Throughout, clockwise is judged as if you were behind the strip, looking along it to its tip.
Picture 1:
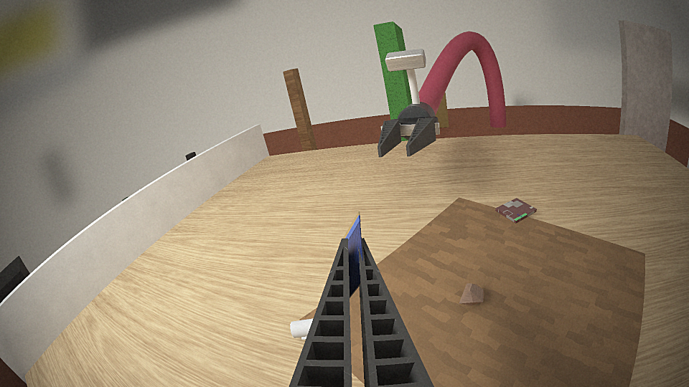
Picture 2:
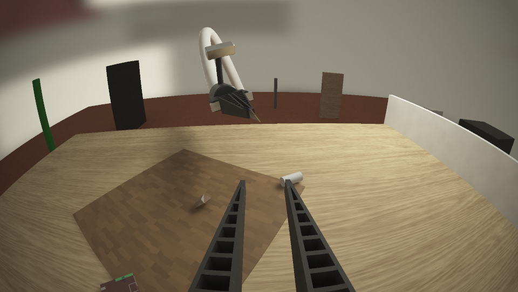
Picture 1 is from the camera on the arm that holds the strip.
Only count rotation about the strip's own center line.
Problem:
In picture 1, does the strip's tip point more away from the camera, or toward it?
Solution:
Away
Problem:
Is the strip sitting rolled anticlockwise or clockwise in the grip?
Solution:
Clockwise
